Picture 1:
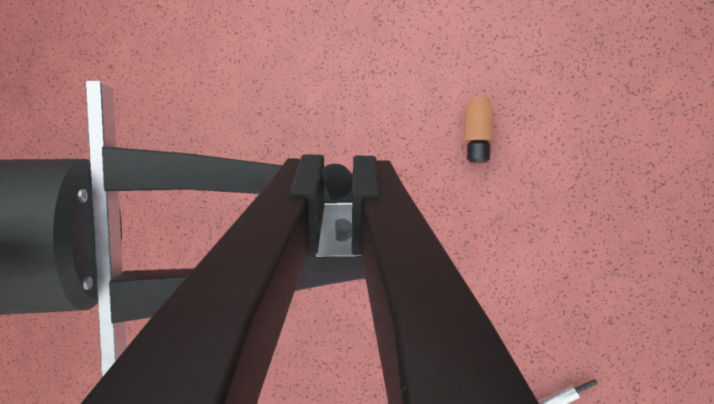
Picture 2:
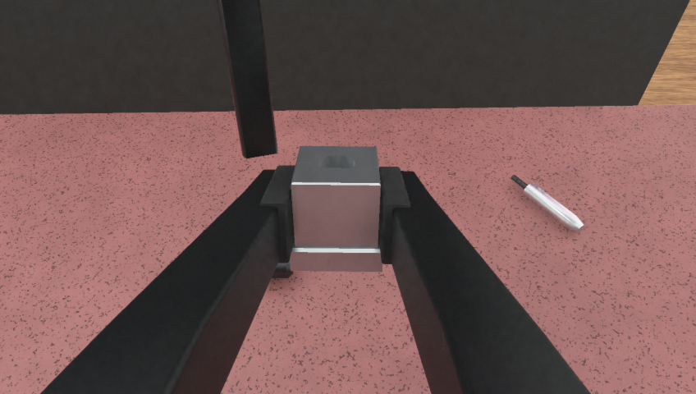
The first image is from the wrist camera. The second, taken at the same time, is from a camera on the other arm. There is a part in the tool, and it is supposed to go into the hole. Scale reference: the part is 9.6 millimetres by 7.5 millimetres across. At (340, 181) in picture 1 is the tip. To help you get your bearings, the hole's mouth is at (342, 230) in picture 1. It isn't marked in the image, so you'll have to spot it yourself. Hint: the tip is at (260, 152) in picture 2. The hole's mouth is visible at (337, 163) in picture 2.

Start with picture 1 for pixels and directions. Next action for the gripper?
Tilt the part's tail end 2° down in the image, pivoting on its tip. Turn it 19° clockwise, as seen from its tail end. Move the part 20.8 mm down in the image. Then guide it straight in.
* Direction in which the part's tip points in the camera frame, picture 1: [-0.01, -0.04, 1.00]
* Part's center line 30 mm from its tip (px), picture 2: (243, 36)
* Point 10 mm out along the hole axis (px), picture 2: (336, 128)
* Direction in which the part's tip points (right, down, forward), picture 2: [0.03, 0.86, 0.51]
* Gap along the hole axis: 3.2 mm
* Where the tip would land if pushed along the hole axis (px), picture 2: (261, 162)
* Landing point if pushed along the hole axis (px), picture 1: (341, 181)
